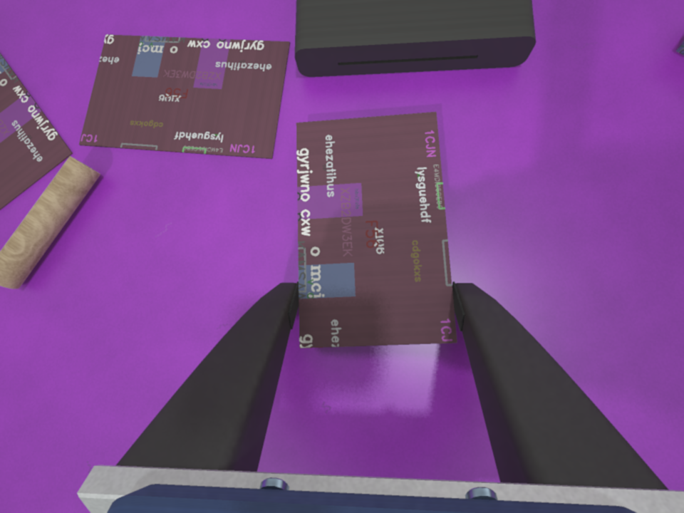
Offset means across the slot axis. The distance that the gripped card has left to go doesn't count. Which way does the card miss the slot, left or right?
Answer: left
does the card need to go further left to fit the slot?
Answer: no
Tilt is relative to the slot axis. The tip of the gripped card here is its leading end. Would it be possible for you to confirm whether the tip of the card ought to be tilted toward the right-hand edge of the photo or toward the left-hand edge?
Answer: It ought to be tilted toward the right-hand edge.
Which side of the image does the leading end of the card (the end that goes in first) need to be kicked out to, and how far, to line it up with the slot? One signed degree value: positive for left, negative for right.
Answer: -2°
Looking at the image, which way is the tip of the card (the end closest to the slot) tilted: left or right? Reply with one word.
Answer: left
